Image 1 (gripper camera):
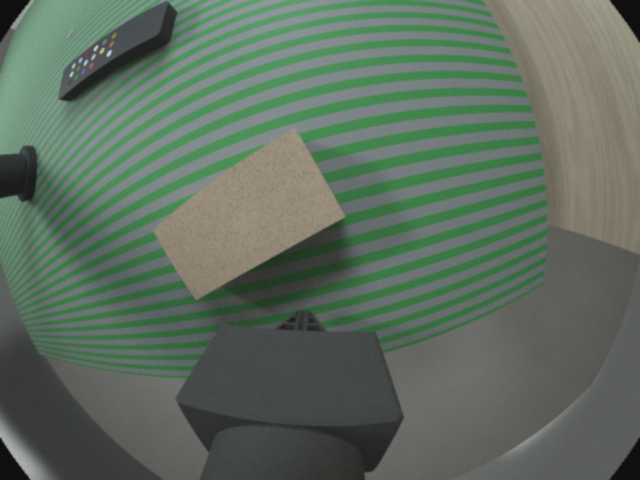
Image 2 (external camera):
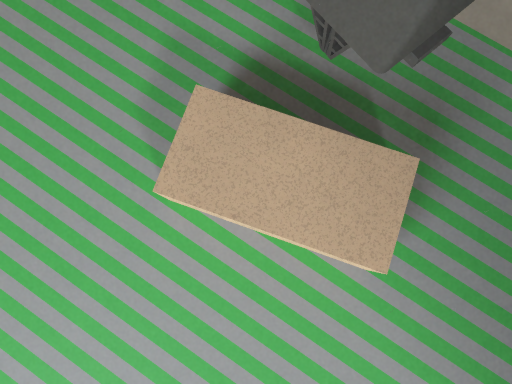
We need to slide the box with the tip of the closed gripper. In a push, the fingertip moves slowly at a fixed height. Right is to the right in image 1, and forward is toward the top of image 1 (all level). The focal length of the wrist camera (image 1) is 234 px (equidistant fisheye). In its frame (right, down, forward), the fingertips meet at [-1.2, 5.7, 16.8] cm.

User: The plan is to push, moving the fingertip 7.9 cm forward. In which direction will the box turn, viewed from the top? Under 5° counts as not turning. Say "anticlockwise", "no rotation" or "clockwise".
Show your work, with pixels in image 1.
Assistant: The push goes from [304, 316] to [301, 209].
In image 1, it goes mostly up.
The center of mass is at [242, 219].
The push's line passes right of the center of mass.
Pushing up, right of the center of mass, turns it counterclockwise.
Answer: anticlockwise
